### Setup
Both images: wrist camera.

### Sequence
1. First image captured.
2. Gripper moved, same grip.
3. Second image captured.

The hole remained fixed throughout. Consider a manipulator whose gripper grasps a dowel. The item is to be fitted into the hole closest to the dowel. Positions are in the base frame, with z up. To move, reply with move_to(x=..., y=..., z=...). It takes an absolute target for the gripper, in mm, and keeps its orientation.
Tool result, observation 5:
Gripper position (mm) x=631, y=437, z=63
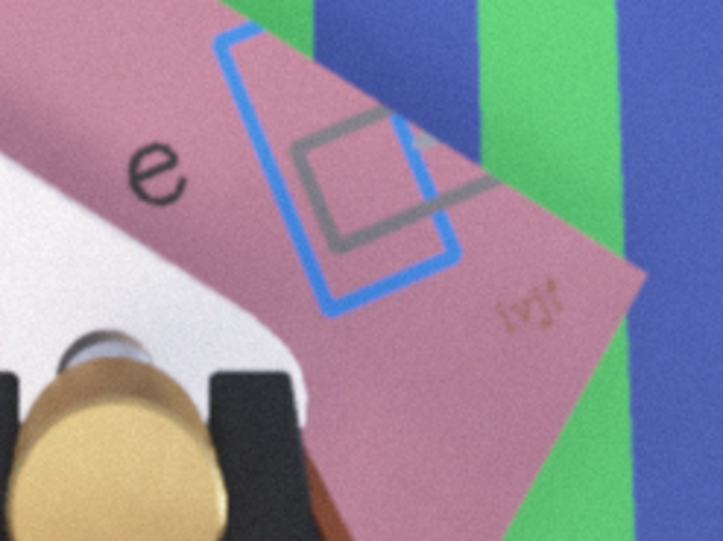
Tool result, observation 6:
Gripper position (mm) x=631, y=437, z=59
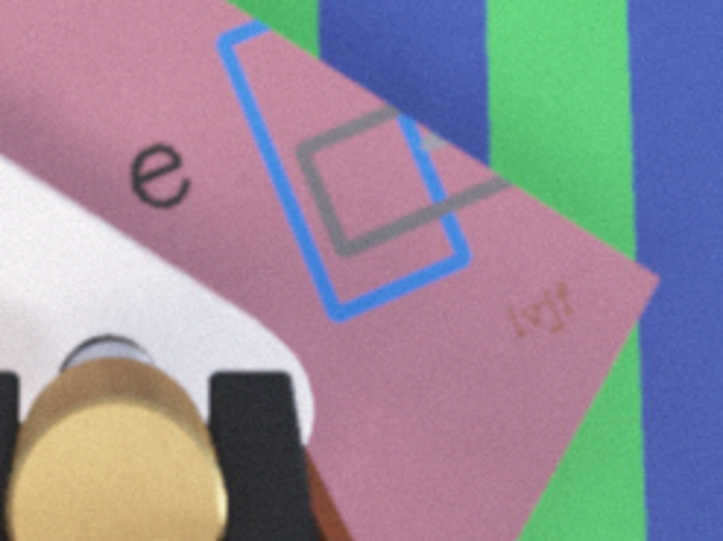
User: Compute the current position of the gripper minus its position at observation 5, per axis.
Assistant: x=0, y=0, z=-4
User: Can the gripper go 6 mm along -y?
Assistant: move_to(x=631, y=431, z=59)
